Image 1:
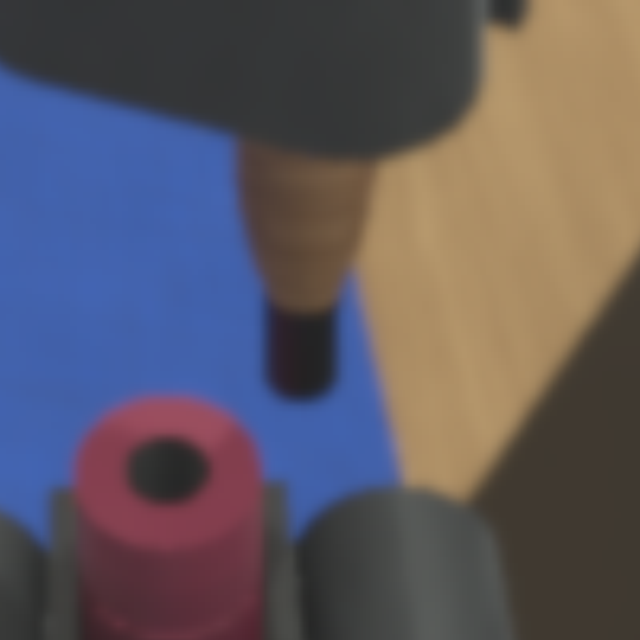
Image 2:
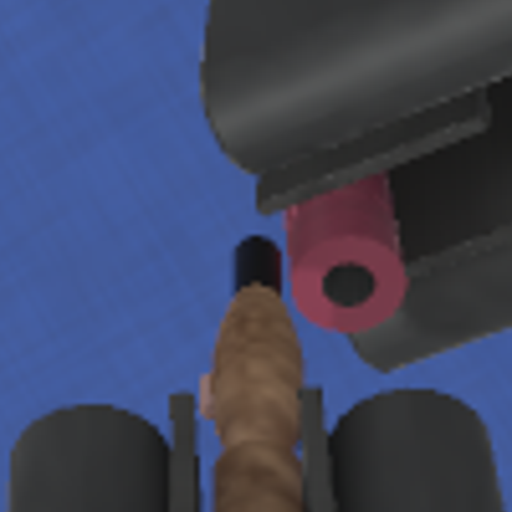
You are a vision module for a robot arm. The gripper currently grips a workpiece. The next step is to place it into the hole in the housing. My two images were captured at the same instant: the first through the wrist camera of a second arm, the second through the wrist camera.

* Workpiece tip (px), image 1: [300, 376]
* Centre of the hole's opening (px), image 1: [167, 470]
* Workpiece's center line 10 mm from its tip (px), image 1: [303, 214]
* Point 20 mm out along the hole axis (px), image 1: [155, 142]
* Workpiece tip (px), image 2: [256, 255]
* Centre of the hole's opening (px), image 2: [348, 284]
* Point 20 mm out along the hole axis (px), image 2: [376, 478]
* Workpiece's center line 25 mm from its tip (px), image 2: [259, 503]
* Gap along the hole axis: 0.9 mm
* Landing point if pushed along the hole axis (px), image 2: [256, 247]
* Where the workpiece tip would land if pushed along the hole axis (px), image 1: [300, 390]
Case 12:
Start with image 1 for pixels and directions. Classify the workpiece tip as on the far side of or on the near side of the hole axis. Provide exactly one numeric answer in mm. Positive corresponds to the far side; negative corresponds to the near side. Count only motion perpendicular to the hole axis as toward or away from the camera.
4.7
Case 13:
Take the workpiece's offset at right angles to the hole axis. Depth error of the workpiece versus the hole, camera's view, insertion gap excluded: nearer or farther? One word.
farther
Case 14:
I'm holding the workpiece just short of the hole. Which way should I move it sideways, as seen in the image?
Left.
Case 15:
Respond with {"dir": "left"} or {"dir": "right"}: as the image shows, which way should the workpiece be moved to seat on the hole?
{"dir": "left"}
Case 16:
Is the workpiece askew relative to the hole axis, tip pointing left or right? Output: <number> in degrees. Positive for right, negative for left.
-1.1
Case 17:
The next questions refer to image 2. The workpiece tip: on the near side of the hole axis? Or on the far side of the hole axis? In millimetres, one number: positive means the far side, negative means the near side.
-4.2
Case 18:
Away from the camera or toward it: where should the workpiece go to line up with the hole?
Away from it
